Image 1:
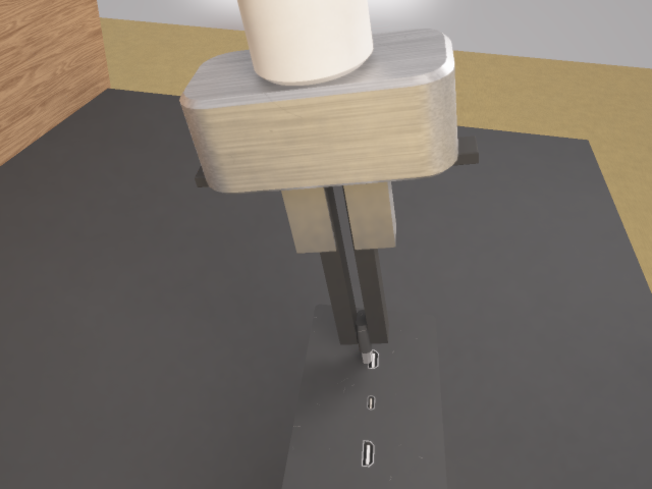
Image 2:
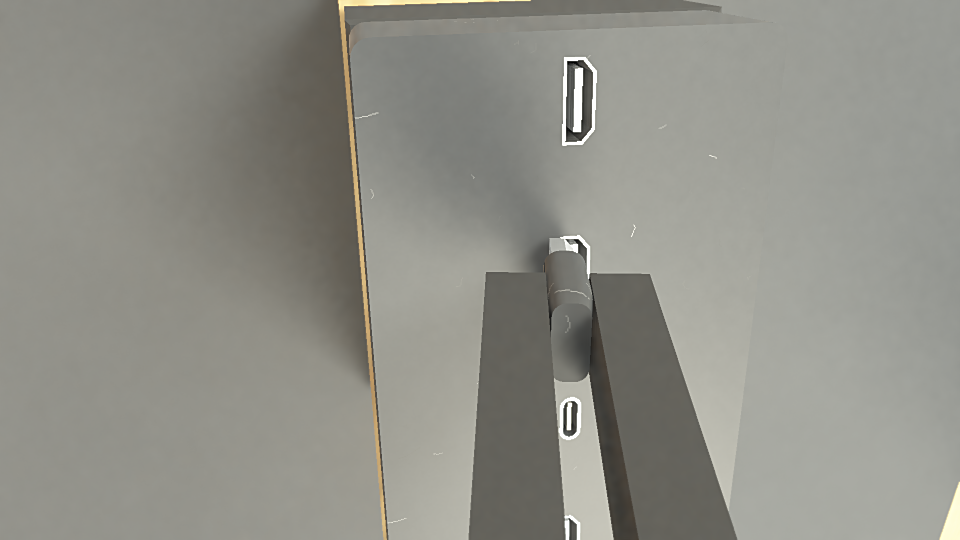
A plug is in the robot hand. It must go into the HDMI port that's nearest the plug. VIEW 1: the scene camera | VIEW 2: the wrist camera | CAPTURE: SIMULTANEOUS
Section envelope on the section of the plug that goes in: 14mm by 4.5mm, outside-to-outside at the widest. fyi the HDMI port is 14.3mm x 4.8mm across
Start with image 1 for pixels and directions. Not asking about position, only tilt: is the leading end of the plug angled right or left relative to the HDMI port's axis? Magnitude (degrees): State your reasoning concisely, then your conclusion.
Leading end at (368, 355)
20 mm back along its center line: (364, 329)
If it were straight, that would be at (371, 330)
The difference has a component of 6.9 px left
At about 1.76 px/mm, that's 6.9 / 1.76 = 3.9 mm
Its tail end leans asin(3.9 / 20) = 11° that way, so its leading end points right
Answer: right, 11°
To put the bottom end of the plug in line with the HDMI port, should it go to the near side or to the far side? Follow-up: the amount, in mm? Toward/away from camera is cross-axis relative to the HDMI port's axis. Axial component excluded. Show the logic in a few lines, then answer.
Image 1: leading end at (368, 355), HDMI port at (373, 359)
Image 2: leading end at (560, 272), HDMI port at (574, 273)
Let g be the gap along the axis, d the offset away from image 1's camera, and s the offset to the right in image 1
s ≈ -3.2 mm
In image 1 it looks 1.8 mm out along the axis: 0.71 g + 0.7 d = 1.8
In image 2 it looks -1.7 mm out along the axis: 0.46 g - 0.72 d + 0.51 s = -1.7
Solving: g = 1.5 mm, d = 1.1 mm
Answer: near side, 1.1 mm
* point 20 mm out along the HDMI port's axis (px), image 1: (376, 334)
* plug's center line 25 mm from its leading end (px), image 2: (569, 331)
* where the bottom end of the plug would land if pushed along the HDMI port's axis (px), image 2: (558, 269)
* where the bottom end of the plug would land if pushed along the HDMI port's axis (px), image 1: (368, 357)
